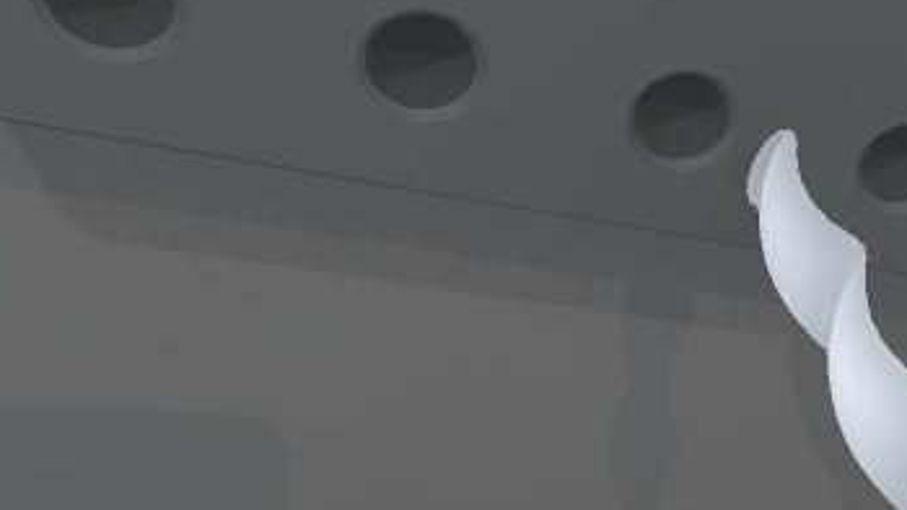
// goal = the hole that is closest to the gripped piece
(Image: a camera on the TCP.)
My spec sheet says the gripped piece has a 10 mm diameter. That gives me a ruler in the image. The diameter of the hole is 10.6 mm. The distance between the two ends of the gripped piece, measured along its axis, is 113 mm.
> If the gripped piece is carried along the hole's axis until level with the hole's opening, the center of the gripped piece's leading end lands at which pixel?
(754, 132)
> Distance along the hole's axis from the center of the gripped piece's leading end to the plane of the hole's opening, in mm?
7.3 mm
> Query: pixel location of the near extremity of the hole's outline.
(665, 83)
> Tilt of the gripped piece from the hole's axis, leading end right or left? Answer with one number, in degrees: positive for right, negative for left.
0
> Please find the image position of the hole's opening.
(684, 122)
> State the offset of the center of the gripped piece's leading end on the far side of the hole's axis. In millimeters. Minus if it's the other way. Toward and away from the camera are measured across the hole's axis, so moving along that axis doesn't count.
4.7
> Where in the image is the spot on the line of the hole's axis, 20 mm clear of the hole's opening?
(730, 225)
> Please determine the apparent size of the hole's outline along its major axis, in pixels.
97 px
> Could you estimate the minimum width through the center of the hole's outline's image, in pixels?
84 px
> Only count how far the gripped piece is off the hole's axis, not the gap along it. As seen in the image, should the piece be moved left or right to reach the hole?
Left
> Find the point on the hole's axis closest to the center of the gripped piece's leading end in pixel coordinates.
(700, 158)
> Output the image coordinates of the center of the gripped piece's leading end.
(771, 167)
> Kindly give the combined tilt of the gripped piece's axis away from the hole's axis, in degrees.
0°
